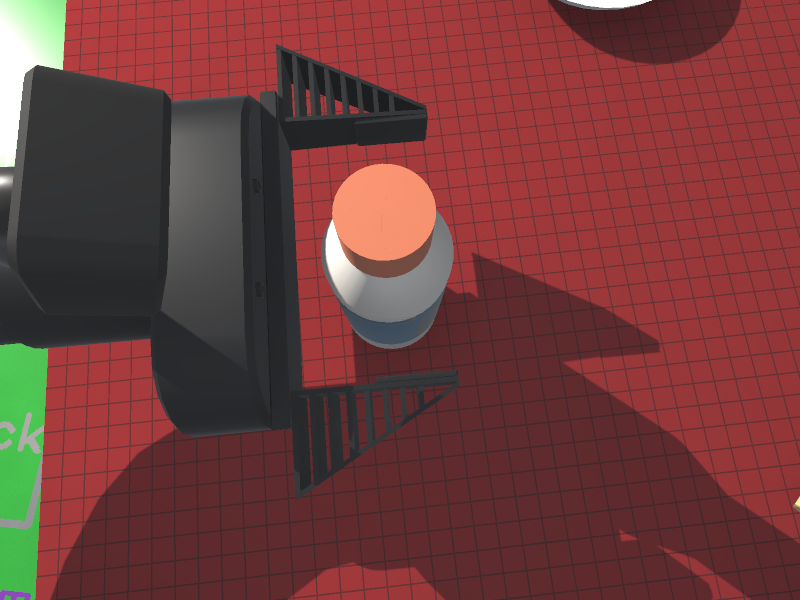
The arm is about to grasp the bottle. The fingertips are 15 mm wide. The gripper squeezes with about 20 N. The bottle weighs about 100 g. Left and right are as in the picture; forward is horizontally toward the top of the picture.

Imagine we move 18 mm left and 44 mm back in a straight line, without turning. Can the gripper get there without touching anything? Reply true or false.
false
